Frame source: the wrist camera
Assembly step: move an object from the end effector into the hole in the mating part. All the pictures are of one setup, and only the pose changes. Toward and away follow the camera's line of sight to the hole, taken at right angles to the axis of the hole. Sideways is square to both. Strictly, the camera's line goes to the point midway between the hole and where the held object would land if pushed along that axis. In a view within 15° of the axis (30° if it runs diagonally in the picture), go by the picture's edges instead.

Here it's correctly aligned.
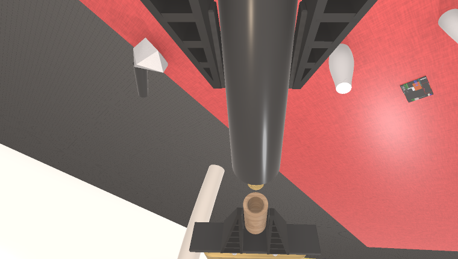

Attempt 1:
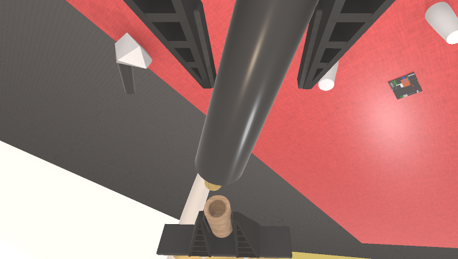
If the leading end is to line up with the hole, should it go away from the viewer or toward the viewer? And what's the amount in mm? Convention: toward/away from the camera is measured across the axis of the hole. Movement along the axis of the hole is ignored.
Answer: 2.3 mm toward
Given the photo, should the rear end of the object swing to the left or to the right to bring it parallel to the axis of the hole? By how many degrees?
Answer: 17.6° left
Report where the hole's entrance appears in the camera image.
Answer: (217, 207)

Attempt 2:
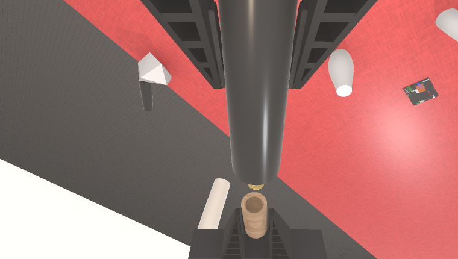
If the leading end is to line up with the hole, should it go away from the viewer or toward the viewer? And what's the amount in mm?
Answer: 0.4 mm toward
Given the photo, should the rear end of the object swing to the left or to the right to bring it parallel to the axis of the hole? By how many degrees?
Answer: 2.2° left
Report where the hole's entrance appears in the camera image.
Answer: (254, 203)

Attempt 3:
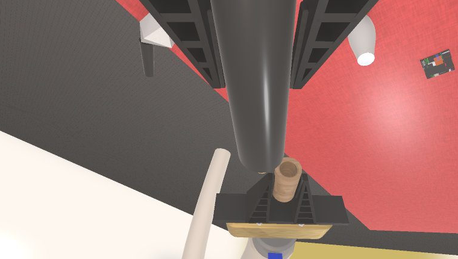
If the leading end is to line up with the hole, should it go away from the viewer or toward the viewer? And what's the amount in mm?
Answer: 4.9 mm away
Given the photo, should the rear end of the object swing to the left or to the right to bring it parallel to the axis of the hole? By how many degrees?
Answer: 1.6° right
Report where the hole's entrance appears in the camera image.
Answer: (288, 168)

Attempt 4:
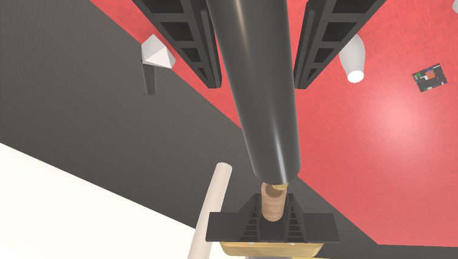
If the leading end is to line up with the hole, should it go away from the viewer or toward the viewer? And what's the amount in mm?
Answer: 6.0 mm away
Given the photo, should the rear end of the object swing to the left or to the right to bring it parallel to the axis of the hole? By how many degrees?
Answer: 8.4° right
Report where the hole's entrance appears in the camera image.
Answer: (274, 188)
